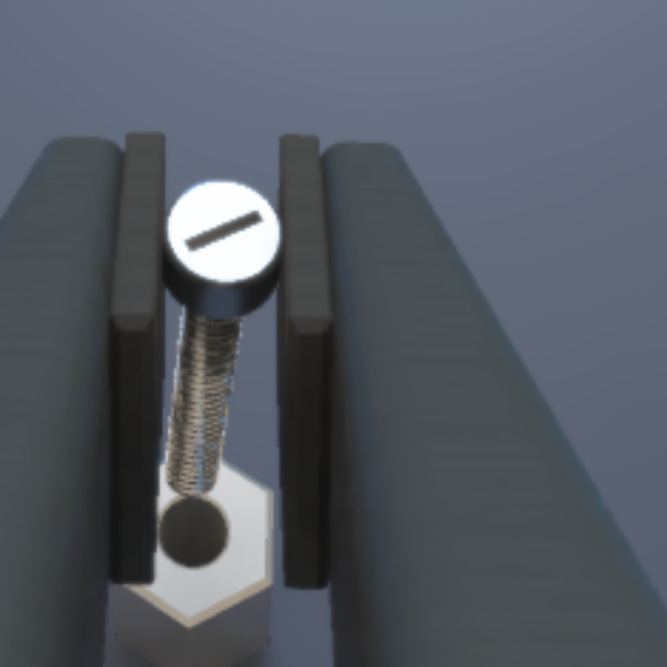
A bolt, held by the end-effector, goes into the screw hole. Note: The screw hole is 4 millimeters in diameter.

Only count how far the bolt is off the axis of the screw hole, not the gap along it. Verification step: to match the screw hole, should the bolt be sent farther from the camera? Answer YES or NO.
YES
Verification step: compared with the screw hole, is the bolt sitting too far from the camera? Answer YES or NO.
NO
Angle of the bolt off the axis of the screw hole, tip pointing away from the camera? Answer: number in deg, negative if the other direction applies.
-5
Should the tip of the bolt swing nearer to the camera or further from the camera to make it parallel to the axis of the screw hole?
Further
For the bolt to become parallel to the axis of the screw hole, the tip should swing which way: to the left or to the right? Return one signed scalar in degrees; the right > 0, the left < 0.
4
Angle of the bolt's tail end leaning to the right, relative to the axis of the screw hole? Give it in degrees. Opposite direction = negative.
4
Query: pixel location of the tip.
[191, 473]
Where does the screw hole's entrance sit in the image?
[193, 530]
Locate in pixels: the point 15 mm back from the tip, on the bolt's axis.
[209, 335]
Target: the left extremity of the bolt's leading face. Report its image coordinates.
[163, 473]
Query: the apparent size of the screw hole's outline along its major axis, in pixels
70
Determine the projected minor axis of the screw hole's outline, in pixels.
69
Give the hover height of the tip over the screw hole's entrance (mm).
11.0
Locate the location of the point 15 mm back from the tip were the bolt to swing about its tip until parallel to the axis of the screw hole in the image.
[188, 357]
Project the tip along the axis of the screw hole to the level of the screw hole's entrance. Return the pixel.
[192, 545]
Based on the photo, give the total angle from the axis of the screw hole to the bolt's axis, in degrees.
6
